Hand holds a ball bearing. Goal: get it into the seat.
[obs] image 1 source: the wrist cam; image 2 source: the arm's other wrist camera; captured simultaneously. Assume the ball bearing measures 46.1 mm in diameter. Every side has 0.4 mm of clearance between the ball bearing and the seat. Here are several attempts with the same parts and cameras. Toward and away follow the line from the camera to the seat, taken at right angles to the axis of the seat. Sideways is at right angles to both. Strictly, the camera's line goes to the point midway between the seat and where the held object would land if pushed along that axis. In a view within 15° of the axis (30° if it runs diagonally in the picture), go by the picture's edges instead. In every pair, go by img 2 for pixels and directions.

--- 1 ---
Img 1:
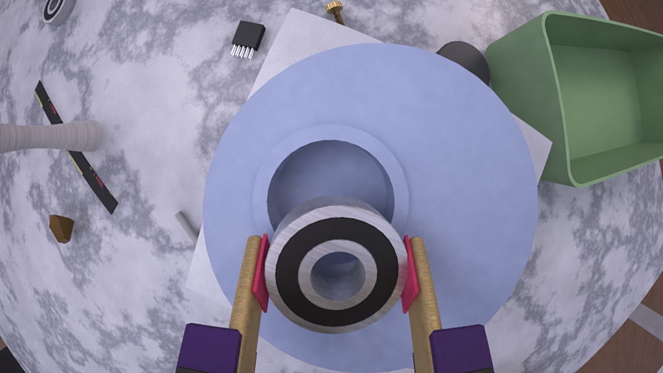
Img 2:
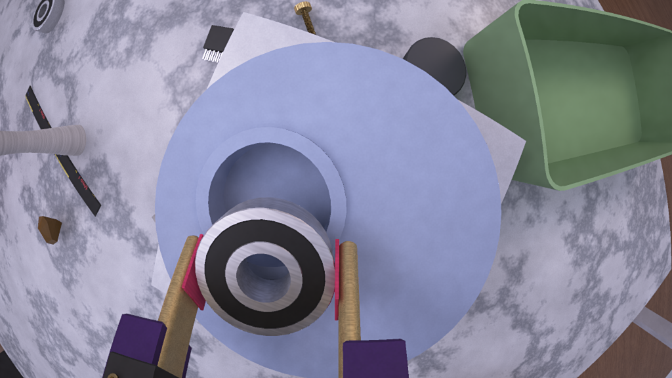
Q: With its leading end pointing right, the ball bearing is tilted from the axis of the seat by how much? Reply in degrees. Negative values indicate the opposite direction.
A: -5
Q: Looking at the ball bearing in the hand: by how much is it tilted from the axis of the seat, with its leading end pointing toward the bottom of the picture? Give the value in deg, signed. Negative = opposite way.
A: -1
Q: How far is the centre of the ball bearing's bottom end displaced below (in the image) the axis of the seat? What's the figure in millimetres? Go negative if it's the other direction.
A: 18.5
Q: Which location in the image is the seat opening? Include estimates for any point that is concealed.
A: (266, 207)
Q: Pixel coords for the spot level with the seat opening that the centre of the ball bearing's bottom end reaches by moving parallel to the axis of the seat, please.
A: (271, 255)
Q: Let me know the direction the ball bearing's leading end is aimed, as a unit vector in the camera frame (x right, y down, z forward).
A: [-0.08, -0.16, 0.98]

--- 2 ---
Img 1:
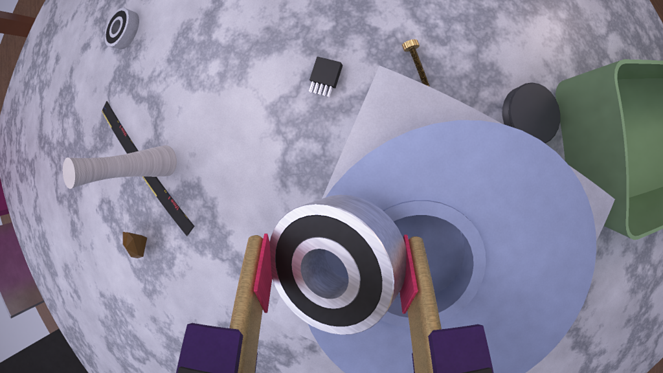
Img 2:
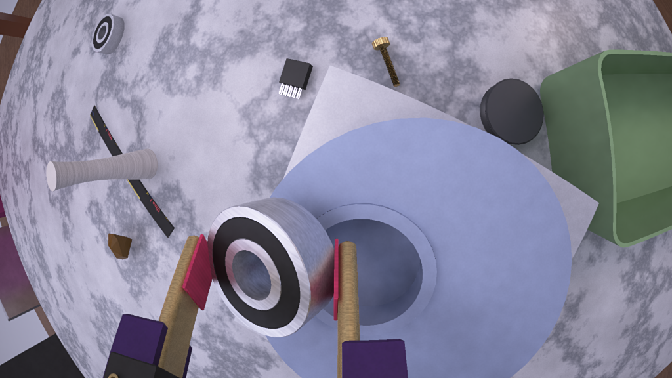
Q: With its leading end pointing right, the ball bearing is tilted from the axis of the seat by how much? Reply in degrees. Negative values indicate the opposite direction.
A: 14
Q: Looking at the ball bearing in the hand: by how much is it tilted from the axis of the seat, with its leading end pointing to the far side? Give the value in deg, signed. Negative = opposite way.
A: -9
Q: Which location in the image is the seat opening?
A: (362, 276)
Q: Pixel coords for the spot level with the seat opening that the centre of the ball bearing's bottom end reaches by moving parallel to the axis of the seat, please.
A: (293, 248)
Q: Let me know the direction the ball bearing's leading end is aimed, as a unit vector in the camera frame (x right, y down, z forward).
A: [0.47, -0.13, 0.87]

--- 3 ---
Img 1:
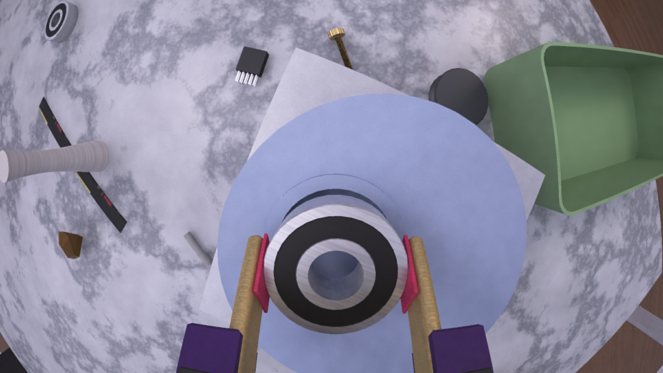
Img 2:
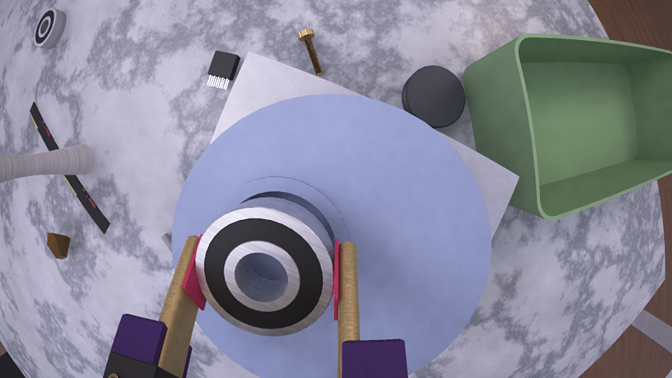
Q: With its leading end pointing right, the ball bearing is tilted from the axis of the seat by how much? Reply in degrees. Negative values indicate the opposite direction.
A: 0
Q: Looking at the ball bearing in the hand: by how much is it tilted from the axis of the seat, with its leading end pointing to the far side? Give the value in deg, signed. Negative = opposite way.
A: 0
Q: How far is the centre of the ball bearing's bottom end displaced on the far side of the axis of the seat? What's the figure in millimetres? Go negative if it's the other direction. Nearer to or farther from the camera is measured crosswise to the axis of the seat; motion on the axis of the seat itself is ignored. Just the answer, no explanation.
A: 0.0
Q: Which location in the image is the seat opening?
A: (277, 249)
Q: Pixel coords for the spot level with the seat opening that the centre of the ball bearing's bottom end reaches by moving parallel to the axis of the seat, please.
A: (277, 249)
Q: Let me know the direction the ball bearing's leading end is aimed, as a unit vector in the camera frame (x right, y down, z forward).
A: [0.00, -0.14, 0.99]

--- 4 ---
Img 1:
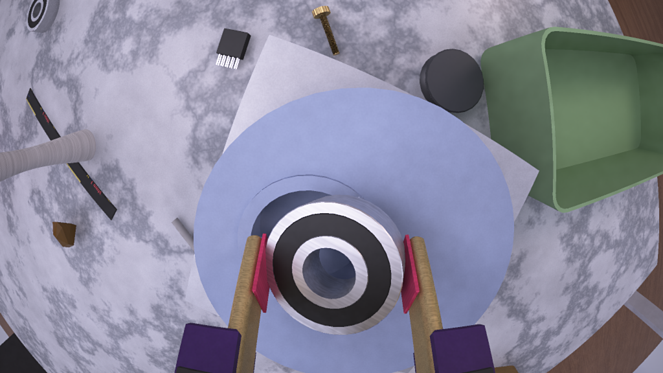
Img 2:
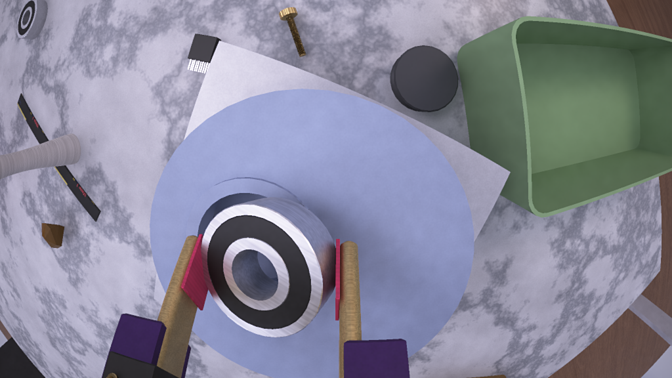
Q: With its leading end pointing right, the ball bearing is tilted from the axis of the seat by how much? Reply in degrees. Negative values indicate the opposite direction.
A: 19
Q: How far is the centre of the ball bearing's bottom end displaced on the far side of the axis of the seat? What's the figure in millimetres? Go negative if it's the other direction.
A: -6.6
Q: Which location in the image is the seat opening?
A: (250, 249)
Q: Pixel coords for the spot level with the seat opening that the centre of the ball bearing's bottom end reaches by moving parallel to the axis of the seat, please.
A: (281, 249)
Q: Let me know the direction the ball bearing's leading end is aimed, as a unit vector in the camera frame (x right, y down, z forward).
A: [0.29, -0.09, 0.95]

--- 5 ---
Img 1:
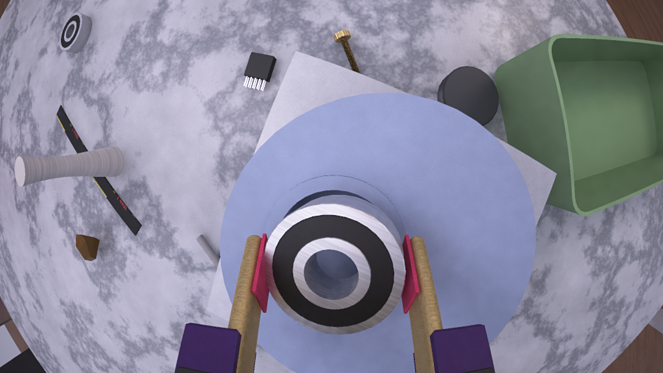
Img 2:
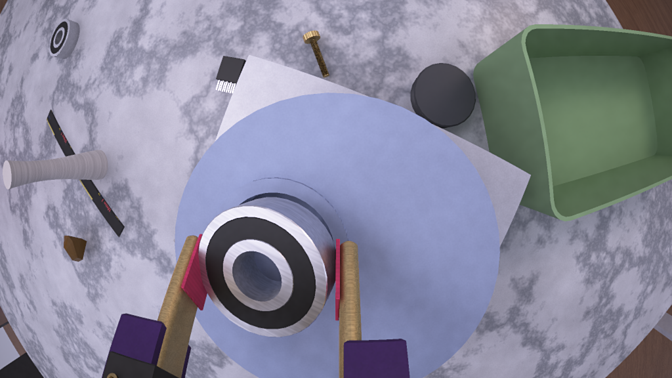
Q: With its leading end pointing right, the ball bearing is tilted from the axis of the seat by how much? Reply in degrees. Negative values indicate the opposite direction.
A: 7
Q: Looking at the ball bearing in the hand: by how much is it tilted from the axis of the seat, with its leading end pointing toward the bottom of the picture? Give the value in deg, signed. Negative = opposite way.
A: 0
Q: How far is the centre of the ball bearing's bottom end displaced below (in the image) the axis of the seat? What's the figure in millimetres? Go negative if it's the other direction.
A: -0.2
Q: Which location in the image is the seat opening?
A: (276, 250)
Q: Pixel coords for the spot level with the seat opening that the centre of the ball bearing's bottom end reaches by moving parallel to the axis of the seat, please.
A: (282, 250)
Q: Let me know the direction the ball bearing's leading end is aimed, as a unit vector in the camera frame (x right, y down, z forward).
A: [0.19, -0.12, 0.97]
